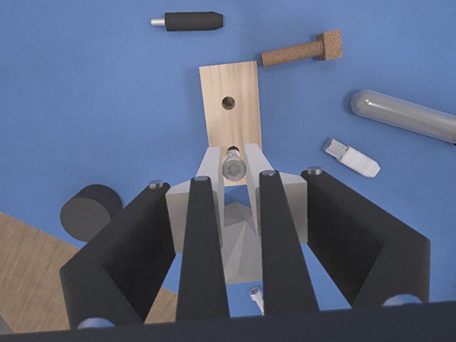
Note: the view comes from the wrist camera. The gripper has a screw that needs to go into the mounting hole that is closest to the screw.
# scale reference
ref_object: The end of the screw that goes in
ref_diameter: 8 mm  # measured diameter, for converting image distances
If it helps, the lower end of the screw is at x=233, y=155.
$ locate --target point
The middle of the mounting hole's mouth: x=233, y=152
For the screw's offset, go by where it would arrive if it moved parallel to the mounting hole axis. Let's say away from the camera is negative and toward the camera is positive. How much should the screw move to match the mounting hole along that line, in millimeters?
-1.3 mm
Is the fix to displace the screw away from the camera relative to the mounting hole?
Yes
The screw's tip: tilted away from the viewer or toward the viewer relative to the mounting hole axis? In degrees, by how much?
8° away
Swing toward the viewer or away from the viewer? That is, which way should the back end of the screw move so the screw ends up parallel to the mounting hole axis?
Away
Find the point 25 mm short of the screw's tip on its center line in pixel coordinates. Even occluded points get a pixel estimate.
x=233, y=161
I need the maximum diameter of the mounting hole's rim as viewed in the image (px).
13
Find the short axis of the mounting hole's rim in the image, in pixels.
12
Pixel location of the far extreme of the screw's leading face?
x=233, y=160
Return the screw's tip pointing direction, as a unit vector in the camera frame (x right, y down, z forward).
[0.01, -0.22, 0.98]
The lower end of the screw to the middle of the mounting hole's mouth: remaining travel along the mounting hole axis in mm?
Can't tell exactly at this size: about 3 to 26 mm. A closer look would help.
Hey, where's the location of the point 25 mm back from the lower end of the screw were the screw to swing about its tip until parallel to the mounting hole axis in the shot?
x=234, y=166
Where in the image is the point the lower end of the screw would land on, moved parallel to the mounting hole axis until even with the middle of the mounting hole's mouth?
x=232, y=150
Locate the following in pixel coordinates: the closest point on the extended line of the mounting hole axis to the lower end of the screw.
x=233, y=156
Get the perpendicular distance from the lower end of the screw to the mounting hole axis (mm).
1.3
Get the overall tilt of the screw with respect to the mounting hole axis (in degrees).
8
